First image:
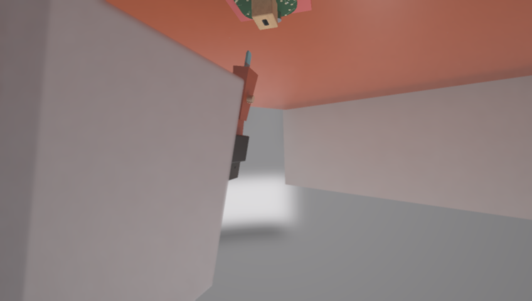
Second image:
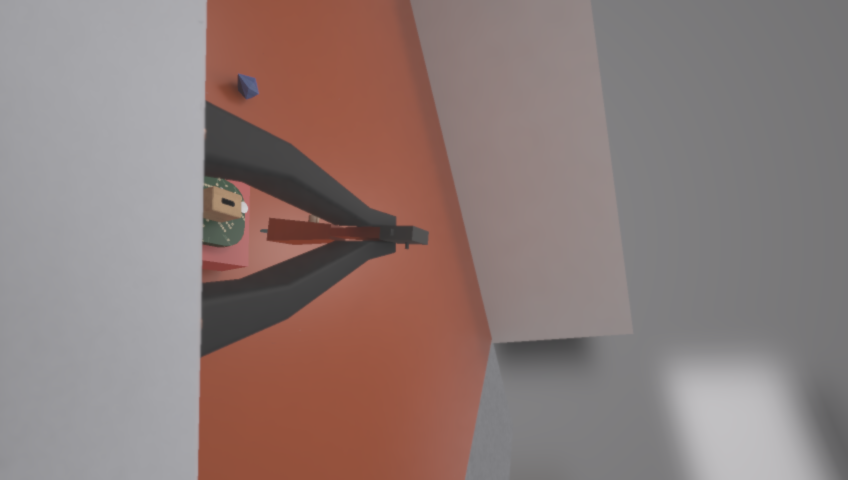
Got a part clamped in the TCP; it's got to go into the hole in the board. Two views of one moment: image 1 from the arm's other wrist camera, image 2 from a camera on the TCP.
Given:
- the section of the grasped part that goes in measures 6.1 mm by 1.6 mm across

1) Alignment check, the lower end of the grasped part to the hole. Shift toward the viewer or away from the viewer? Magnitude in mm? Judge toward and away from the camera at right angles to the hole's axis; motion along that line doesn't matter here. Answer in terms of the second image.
4 mm toward
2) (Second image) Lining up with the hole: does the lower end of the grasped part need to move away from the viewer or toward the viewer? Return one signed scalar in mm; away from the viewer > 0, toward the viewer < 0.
-4
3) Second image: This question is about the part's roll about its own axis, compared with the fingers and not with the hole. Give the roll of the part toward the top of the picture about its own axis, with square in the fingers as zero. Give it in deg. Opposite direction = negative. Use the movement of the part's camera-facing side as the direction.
7.2
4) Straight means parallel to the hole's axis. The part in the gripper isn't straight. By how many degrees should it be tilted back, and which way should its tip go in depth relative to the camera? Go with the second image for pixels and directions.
6.3°, tip toward the camera
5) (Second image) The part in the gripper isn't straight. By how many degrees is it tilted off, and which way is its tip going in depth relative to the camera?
6.3°, tip away from the camera
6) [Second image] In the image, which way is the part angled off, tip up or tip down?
Tip up
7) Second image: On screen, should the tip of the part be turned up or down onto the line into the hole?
down
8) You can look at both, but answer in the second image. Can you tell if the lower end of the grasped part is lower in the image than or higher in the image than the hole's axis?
Lower
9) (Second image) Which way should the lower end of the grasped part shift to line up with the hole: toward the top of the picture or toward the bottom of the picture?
Up
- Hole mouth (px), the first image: [265, 22]
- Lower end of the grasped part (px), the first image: [249, 51]
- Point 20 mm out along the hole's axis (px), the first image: [266, 57]
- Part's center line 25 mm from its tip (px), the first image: [243, 90]
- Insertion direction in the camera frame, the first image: [-0.04, -1.00, -0.05]
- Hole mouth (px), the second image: [228, 202]
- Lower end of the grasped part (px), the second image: [263, 231]
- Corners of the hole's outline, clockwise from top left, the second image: [221, 197], [234, 201], [234, 206], [221, 202]
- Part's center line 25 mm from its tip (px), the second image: [303, 232]
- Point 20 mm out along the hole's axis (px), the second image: [260, 193]
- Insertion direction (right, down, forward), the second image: [-0.93, 0.16, 0.34]
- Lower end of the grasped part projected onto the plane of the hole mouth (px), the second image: [246, 235]
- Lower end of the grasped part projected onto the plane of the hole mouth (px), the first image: [248, 34]
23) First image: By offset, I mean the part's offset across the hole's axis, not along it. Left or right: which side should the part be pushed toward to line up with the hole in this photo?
right
